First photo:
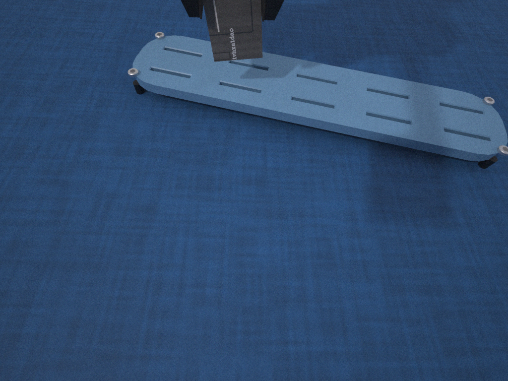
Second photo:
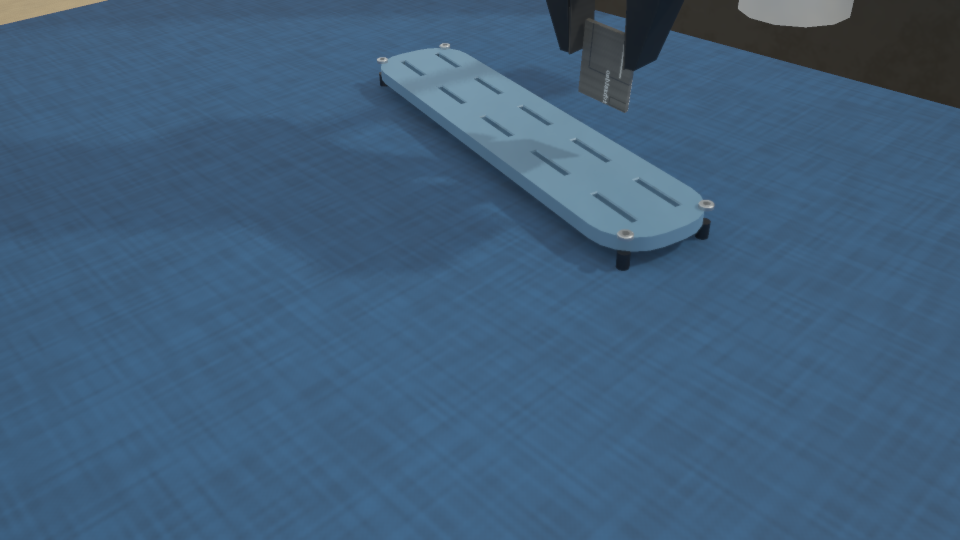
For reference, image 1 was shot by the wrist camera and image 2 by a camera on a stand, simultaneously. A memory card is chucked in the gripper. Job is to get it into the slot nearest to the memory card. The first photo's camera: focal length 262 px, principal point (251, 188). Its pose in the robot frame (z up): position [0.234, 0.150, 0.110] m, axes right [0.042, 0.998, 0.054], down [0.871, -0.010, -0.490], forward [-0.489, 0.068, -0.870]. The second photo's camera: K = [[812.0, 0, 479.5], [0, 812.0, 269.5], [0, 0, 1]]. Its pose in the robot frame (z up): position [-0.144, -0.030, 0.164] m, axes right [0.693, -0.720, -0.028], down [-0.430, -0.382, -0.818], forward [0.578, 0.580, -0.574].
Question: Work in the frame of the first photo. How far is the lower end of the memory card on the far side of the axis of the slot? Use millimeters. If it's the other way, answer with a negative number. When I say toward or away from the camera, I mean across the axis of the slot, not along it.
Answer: -4.6
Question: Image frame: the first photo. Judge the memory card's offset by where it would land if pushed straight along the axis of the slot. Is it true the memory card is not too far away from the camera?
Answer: Yes
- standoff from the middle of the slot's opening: 20.6 mm
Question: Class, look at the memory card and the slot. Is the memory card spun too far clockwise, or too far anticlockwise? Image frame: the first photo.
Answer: anticlockwise
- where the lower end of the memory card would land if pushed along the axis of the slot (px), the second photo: (599, 147)
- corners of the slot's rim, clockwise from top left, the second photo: (570, 139), (575, 138), (610, 160), (605, 161)
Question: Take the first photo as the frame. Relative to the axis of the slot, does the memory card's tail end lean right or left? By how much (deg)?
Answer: left, 7°
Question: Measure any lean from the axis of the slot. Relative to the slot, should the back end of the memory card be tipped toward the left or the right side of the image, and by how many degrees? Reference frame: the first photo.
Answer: Toward the right side, 7 degrees
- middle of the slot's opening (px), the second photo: (590, 149)
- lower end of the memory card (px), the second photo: (602, 101)
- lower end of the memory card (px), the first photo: (238, 58)
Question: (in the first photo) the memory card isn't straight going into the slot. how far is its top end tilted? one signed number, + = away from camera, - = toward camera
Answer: +4°
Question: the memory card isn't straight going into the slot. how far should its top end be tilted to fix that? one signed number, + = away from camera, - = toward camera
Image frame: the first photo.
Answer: -4°
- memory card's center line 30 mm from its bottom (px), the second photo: (611, 33)
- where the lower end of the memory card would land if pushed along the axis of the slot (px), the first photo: (238, 92)
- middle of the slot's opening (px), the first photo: (240, 86)
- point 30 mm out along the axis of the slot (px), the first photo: (241, 34)
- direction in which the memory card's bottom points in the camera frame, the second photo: [-0.01, 0.74, 0.68]
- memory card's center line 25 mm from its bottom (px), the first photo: (232, 1)
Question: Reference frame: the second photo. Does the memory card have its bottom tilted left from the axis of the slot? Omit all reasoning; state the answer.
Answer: yes
